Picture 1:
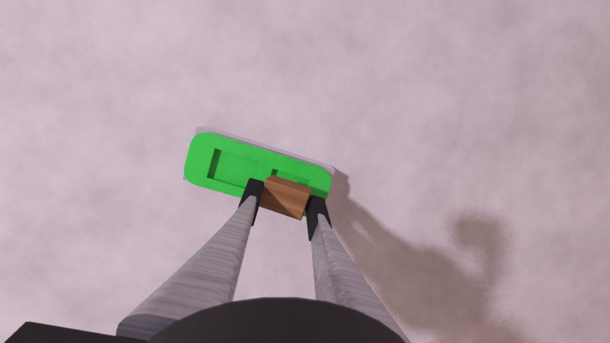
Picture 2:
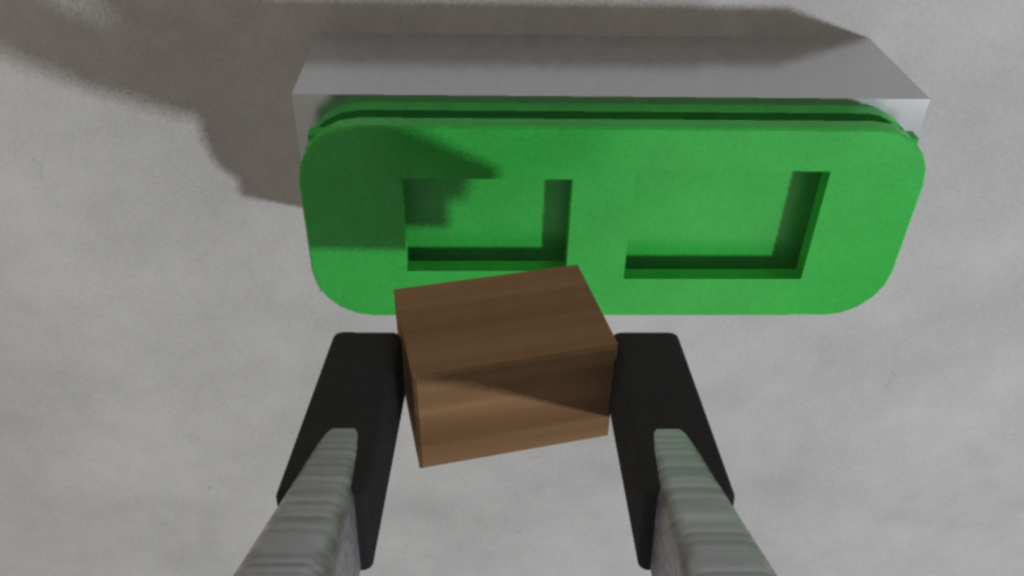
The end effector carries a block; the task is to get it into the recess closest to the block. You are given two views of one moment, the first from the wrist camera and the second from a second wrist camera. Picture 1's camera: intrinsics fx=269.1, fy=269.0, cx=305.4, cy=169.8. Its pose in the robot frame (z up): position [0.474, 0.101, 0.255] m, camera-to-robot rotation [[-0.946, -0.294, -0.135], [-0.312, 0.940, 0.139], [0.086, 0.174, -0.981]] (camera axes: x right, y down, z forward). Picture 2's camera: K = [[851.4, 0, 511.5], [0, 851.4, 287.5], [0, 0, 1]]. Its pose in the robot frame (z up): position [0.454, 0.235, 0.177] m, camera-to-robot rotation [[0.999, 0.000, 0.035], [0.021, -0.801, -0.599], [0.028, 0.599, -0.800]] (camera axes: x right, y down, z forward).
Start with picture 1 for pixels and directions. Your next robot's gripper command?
Swing the block's rear end 11° right and 4° down in the image, pivoting on its leading end. Move the block 0.8 mm down in the image. Then slide it straight in.
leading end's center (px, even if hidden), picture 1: (288, 193)
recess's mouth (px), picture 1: (287, 186)
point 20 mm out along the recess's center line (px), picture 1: (288, 192)
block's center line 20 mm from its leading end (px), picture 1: (283, 199)
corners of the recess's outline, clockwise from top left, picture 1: (272, 168), (309, 179), (301, 203), (265, 192)
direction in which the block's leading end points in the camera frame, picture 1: [0.11, -0.10, 0.99]
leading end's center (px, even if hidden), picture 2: (487, 320)
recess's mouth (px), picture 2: (487, 226)
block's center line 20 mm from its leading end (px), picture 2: (516, 405)
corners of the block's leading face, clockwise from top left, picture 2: (396, 289), (573, 265), (567, 348), (404, 374)
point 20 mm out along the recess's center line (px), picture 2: (487, 290)
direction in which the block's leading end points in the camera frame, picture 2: [-0.23, -0.59, 0.77]
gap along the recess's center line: 27.2 mm
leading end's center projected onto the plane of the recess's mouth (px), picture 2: (486, 230)
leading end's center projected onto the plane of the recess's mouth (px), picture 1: (288, 185)
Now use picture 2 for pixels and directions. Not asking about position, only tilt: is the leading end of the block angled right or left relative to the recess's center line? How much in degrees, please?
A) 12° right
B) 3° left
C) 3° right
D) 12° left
D
